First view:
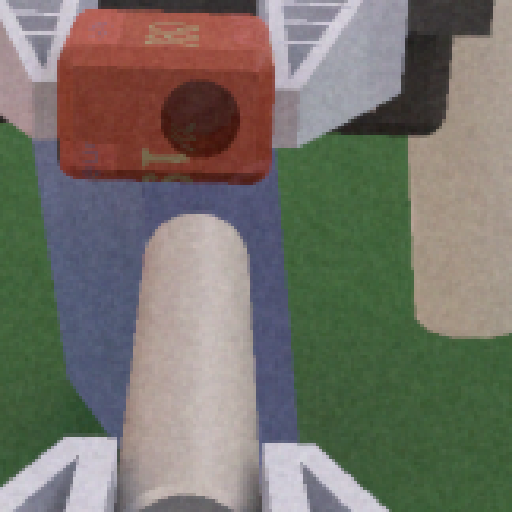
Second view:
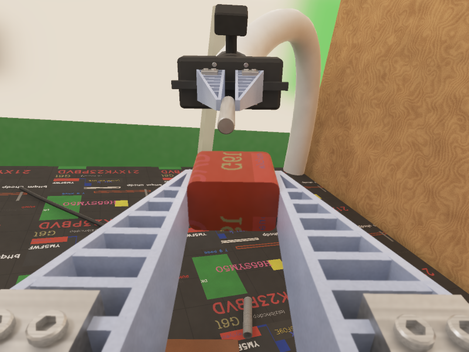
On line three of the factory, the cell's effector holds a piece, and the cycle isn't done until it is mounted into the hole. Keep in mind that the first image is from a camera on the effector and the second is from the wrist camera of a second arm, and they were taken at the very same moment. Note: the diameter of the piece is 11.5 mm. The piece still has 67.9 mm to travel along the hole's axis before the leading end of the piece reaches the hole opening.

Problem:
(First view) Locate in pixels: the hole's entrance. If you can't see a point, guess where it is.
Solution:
(200, 119)
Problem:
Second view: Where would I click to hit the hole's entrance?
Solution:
(221, 169)
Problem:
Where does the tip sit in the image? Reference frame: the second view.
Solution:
(226, 126)
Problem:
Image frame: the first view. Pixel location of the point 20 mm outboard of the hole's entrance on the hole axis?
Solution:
(199, 154)
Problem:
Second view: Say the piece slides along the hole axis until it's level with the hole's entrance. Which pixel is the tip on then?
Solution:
(221, 169)
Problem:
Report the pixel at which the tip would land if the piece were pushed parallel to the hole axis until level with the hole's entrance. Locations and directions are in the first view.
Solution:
(200, 117)
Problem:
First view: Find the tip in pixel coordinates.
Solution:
(196, 261)
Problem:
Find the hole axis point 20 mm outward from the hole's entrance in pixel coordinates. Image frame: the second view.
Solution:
(223, 153)
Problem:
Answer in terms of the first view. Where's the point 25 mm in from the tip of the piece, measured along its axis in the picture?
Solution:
(193, 341)
